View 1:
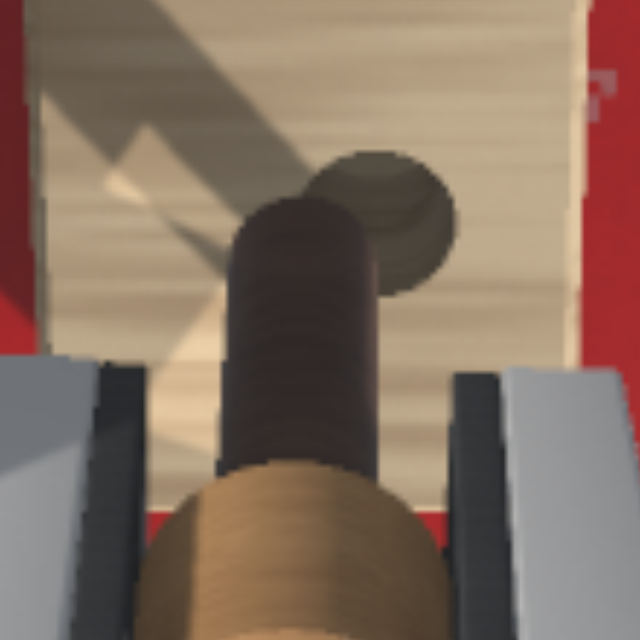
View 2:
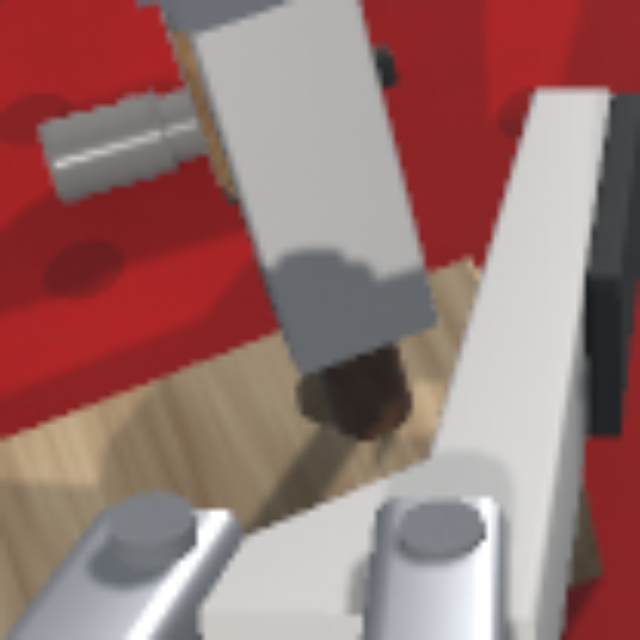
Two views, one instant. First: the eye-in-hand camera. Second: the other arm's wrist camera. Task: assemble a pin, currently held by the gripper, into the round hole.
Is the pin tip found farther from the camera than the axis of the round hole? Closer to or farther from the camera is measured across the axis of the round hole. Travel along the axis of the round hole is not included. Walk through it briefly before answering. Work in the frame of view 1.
View 1: tip at [302, 263], round hole at [375, 224]
View 2: tip at [372, 408], round hole at [338, 390]
Let g be the gap along the axis, d the offset away from view 1's camera, and s the offset to the right in view 1
s ≈ -3.6 mm
In view 1 it looks 1.9 mm out along the axis: 0.43 g + 0.9 d + 0.02 s = 1.9
In view 2 it looks -2.4 mm out along the axis: 0.67 g + 0.07 d + 0.73 s = -2.4
Solving: g = 0.1 mm, d = 2.1 mm
Final answer: yes

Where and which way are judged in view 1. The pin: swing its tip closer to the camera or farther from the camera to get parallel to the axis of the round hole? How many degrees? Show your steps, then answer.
Tip at [302, 263]
30 mm back along its center line: [294, 569]
If it were straight, that would be at [294, 569]
The difference has a component of 0.0 px closer to the camera
At about 19.96 px/mm, that's 0.0 / 19.96 = 0.0 mm
Its tail end leans asin(0.0 / 30) = 0° that way
Final answer: 0°
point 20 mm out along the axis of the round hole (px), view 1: [377, 417]
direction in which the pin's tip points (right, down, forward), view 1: [0.01, -0.52, 0.86]
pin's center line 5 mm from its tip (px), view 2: [361, 371]
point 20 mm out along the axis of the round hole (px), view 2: [291, 237]
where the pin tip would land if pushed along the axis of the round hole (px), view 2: [372, 409]
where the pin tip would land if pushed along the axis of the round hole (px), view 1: [302, 262]

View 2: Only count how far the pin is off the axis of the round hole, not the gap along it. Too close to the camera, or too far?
Too close.

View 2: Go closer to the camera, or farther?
Farther.
